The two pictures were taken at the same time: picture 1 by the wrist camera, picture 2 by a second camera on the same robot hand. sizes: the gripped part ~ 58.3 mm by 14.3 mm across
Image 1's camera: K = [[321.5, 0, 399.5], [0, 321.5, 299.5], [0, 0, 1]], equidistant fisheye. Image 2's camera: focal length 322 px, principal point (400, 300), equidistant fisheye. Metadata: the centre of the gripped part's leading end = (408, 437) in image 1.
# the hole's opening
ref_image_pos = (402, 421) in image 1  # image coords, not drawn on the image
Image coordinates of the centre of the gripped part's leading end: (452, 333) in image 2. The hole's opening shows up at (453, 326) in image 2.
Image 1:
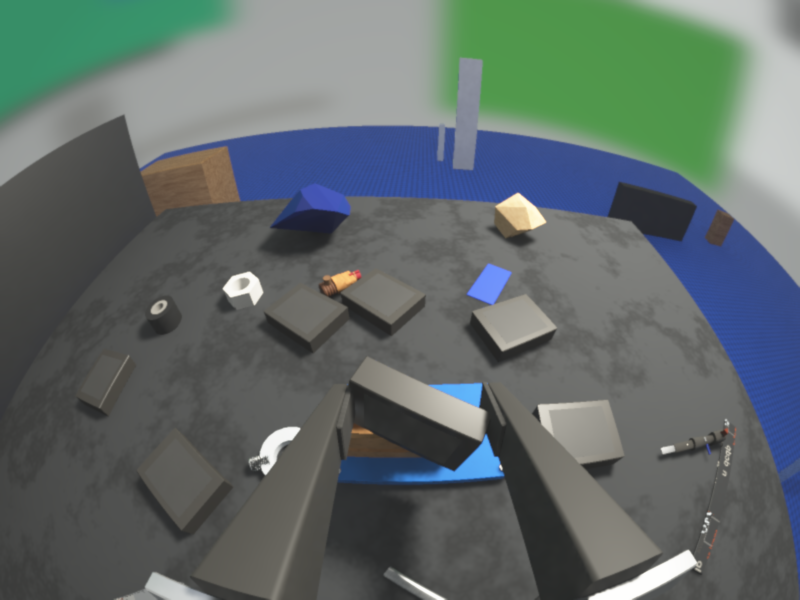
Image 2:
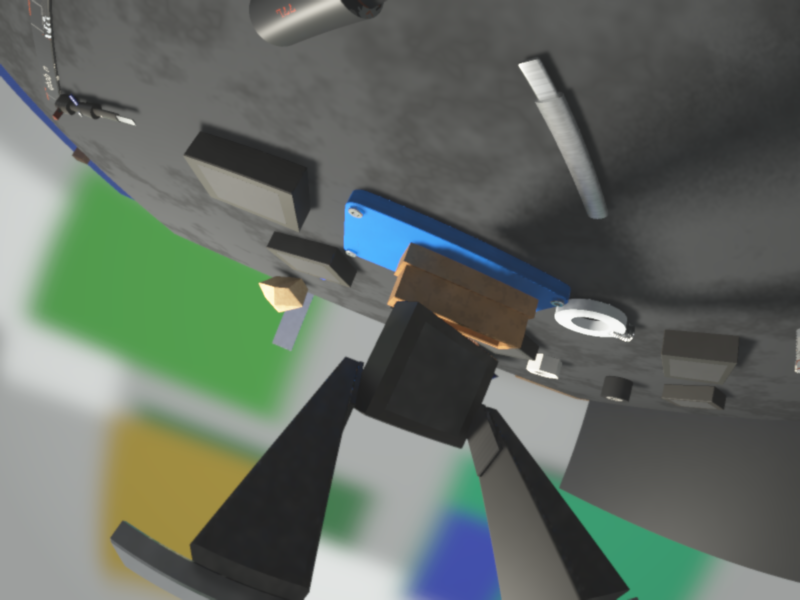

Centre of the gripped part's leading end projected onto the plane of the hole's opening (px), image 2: (456, 322)

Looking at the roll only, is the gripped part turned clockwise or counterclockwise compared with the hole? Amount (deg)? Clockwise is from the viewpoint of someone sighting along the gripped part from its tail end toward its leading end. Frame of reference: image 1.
Clockwise, 26.5°

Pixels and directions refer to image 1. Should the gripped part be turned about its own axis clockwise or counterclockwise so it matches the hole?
Counterclockwise
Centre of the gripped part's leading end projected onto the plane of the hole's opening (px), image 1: (408, 440)
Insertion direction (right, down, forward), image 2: [0.35, -0.91, 0.21]

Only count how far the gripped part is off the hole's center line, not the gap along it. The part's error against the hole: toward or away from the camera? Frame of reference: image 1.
Toward

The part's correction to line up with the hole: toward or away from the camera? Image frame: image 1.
Away
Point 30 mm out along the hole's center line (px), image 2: (432, 385)
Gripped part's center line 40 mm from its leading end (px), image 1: (419, 404)
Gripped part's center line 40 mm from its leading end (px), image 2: (415, 417)

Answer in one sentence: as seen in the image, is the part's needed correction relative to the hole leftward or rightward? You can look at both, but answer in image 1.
Its needed correction is leftward.

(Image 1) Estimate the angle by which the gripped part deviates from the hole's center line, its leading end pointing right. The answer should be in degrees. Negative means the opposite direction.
-5.3

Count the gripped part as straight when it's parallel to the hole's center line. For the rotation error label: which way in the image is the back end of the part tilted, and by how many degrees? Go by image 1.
Right, 5.3°

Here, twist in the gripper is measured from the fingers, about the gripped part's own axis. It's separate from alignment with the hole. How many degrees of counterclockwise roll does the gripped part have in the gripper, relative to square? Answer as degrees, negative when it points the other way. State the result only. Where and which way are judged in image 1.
-26.6

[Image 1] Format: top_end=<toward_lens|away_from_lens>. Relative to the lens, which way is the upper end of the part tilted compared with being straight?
top_end=toward_lens

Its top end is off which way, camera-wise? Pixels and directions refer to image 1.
Toward the camera.
